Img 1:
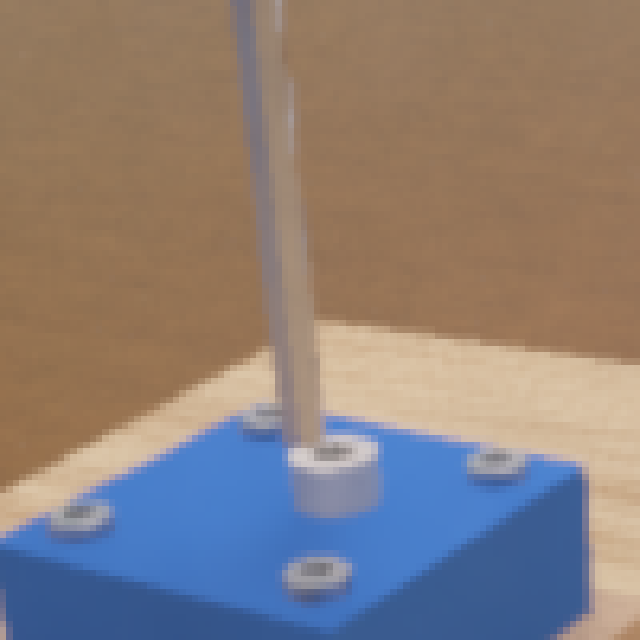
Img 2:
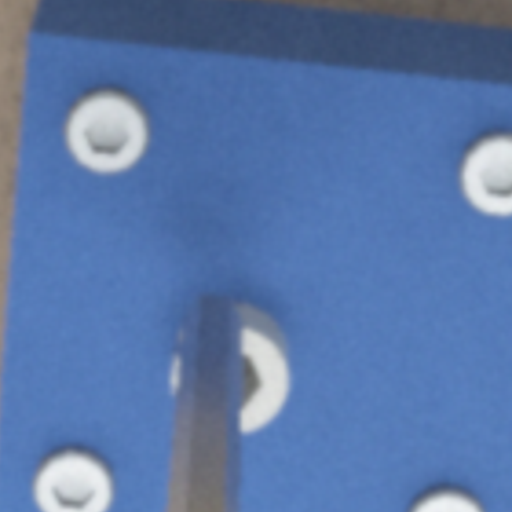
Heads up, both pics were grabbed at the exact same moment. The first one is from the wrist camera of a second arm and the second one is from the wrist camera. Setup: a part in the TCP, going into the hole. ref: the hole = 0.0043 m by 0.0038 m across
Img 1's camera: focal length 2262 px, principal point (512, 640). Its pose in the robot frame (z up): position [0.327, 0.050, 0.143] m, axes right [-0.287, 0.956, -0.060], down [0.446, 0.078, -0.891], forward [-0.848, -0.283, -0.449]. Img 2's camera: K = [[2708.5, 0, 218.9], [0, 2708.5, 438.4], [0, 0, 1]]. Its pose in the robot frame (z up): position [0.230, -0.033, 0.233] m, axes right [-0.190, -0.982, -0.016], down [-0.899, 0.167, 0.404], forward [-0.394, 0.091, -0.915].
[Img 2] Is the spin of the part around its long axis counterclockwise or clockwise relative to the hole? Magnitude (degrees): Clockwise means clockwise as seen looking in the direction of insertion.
0°

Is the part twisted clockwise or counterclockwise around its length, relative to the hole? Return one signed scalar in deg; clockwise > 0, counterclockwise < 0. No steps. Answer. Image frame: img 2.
0

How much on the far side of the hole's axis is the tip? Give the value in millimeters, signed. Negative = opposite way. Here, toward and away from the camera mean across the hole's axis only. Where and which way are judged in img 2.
-5

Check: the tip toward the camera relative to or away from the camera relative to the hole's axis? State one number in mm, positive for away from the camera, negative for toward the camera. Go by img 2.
-5
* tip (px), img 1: (304, 441)
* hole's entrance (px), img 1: (333, 452)
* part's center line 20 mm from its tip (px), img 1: (278, 199)
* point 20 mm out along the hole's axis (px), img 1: (308, 218)
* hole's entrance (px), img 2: (230, 380)
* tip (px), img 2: (213, 319)
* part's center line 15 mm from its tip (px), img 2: (208, 414)
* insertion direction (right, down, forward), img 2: [0.02, -0.40, 0.91]
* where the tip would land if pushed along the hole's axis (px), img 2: (213, 300)
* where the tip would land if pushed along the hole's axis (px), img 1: (308, 478)

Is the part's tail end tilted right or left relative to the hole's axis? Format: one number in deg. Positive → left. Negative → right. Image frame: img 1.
0
